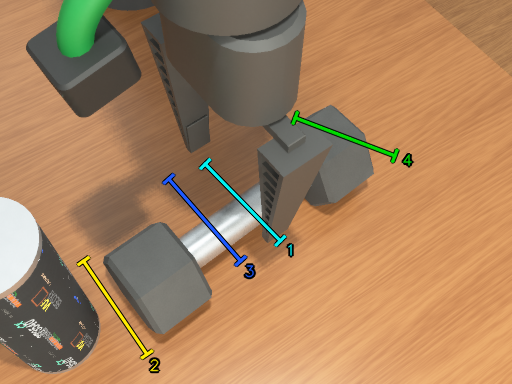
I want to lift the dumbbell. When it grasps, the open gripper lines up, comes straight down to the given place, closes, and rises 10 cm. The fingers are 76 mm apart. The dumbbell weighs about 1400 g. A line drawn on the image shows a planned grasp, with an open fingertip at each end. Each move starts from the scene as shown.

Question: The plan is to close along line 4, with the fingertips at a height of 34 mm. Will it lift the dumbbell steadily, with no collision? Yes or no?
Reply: No

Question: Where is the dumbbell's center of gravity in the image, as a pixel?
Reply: [244, 213]

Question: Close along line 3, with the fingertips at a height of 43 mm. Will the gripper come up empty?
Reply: Yes
